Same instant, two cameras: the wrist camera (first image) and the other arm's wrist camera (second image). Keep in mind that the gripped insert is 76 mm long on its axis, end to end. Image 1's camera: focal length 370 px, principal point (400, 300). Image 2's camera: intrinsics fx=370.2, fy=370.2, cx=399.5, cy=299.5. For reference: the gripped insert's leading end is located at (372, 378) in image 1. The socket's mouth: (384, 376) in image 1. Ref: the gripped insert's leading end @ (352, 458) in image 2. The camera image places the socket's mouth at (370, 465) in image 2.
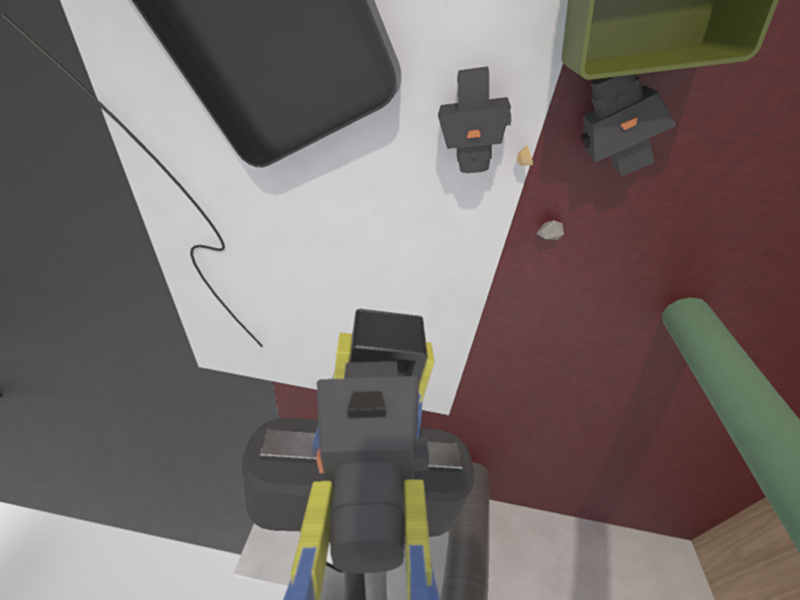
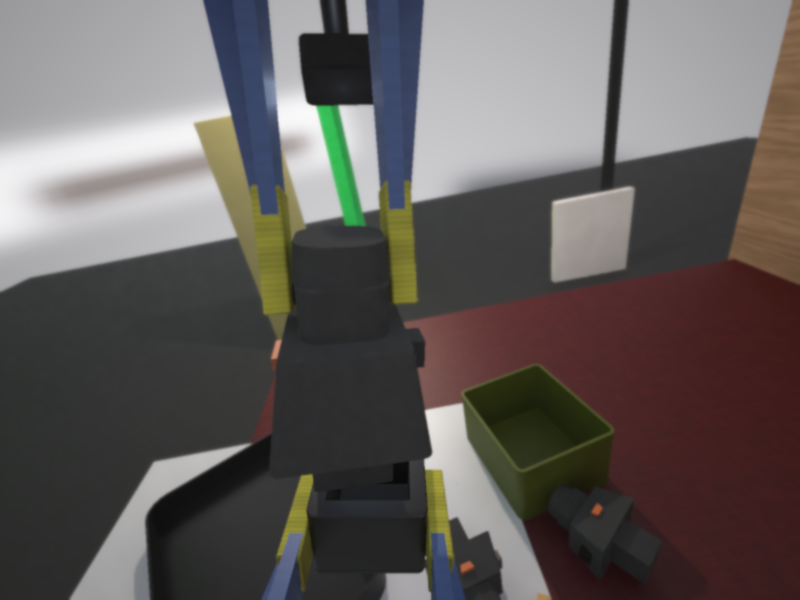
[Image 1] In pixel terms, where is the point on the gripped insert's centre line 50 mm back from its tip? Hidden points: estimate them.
(369, 478)
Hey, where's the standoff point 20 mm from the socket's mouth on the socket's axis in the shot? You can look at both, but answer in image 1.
(384, 410)
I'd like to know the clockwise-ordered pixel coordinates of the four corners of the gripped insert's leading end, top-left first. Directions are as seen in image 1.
(347, 362), (395, 361), (395, 393), (350, 394)
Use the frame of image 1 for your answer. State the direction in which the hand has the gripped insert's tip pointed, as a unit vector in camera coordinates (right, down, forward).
[-0.04, -0.58, 0.81]
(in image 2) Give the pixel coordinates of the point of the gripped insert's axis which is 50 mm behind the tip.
(344, 326)
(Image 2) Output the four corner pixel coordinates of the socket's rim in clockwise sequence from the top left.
(338, 436), (408, 436), (410, 500), (325, 500)
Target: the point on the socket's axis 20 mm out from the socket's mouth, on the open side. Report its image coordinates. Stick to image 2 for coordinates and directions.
(368, 420)
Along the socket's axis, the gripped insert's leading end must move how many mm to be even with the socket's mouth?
2.8 mm
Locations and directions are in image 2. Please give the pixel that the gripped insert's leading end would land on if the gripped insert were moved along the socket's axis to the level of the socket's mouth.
(352, 464)
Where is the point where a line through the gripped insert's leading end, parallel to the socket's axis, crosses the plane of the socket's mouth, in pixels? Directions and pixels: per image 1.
(372, 374)
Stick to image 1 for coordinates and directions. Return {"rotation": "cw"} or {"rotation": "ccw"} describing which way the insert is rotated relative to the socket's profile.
{"rotation": "ccw"}
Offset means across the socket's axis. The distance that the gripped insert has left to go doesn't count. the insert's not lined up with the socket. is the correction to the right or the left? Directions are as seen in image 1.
to the right
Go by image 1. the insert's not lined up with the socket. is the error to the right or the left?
to the left
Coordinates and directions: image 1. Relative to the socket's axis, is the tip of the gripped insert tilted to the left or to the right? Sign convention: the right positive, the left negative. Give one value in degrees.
-0.6
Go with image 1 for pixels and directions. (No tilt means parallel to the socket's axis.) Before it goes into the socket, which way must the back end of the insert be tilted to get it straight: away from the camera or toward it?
The back end must be tilted 2.3° away from the camera.
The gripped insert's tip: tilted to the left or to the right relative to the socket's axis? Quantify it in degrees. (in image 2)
Left, 0.6°
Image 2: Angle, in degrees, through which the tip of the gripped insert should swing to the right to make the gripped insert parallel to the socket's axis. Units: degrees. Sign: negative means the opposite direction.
0.6
